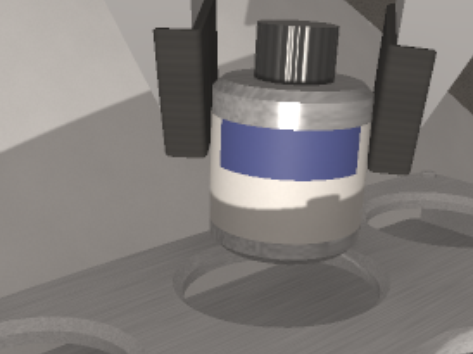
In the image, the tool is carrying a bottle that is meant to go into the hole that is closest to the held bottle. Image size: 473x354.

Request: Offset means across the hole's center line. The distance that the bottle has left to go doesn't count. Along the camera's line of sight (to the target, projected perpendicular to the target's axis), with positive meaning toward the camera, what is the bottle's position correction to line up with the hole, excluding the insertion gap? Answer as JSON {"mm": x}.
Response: {"mm": 15.5}
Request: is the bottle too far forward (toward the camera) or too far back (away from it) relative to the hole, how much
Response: too far back, 15.5 mm
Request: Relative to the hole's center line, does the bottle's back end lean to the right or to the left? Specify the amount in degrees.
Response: 2° right
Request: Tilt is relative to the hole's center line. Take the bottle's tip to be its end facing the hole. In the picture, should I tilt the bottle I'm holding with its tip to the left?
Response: No
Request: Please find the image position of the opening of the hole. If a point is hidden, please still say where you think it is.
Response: (281, 276)
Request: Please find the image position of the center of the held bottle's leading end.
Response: (284, 237)
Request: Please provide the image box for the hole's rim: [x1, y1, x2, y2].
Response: [182, 241, 381, 322]
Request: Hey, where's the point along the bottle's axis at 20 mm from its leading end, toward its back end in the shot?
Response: (289, 153)
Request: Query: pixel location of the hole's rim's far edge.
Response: (282, 240)
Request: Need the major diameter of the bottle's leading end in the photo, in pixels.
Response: 132
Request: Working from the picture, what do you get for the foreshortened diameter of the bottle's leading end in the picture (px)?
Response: 50
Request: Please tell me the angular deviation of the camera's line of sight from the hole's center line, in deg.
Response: 66
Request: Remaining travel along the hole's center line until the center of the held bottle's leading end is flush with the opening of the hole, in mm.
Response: 3.0 mm
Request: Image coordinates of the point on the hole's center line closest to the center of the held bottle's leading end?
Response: (281, 263)
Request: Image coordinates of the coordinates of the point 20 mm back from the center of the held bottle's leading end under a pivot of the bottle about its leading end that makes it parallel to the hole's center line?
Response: (286, 152)
